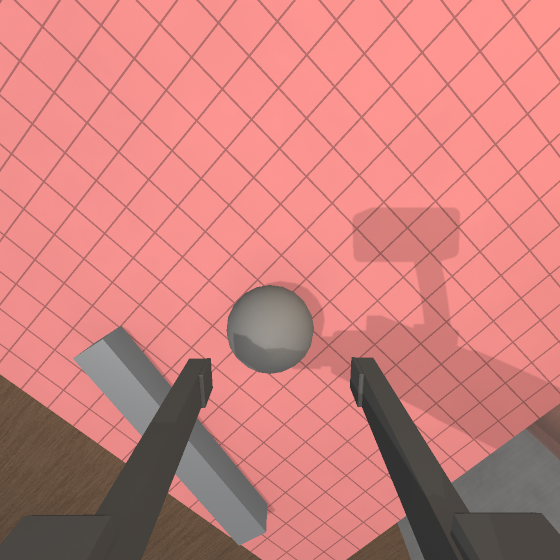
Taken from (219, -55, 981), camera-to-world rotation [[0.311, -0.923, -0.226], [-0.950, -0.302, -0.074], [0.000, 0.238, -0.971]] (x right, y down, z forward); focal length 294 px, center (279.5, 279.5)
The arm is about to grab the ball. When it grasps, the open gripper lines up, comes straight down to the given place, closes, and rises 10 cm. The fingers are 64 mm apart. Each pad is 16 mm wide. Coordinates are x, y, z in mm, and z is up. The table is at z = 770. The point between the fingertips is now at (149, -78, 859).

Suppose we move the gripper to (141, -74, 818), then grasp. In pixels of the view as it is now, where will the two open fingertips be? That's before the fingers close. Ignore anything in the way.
(216, 344) and (322, 343)

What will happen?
It slips out of the fingers as they lift.
